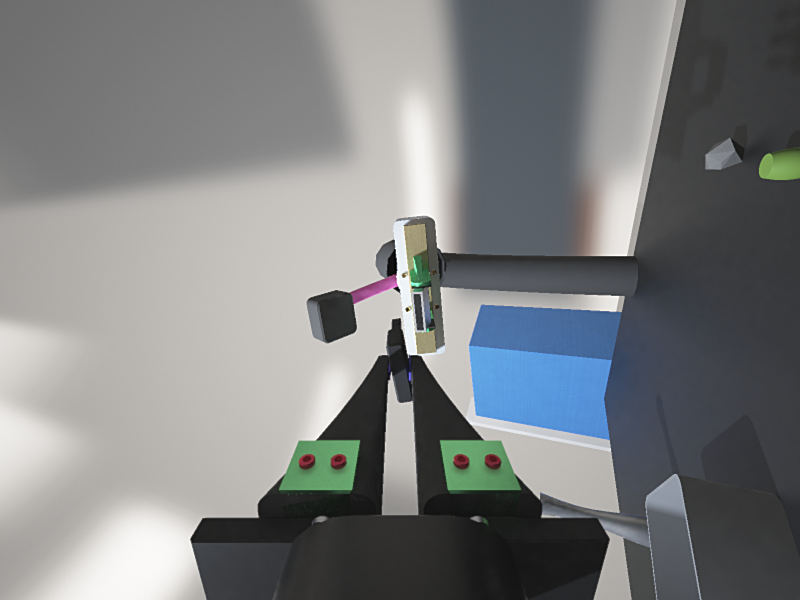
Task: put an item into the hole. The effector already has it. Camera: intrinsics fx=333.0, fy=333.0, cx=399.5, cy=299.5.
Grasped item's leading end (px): (400, 338)
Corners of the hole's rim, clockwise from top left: (413, 294), (420, 293), (424, 330), (416, 330)
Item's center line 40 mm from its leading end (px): (400, 372)
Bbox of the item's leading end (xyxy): [391, 317, 408, 358]
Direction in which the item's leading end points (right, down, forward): [0.00, -0.31, 0.95]
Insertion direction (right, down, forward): [0.26, -0.28, 0.92]
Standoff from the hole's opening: 59 mm
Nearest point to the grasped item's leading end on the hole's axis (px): (398, 343)
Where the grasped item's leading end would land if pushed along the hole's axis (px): (420, 308)
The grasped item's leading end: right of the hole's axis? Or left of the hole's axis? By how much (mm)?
Right, 1 mm
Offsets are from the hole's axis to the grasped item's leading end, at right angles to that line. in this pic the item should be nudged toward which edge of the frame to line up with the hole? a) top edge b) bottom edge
b
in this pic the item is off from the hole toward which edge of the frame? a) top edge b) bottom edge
a
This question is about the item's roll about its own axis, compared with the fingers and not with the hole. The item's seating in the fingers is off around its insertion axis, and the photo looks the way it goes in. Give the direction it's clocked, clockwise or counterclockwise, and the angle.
counterclockwise, 10°
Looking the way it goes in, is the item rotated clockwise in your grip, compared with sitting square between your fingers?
No
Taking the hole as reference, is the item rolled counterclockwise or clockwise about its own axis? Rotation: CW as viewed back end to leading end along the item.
Counterclockwise
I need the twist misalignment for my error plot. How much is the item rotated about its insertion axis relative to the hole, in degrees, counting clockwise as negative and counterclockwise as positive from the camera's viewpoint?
4°
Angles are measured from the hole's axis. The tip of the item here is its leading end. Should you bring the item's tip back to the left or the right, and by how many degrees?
The right, 15°
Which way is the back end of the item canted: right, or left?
It's canted right.
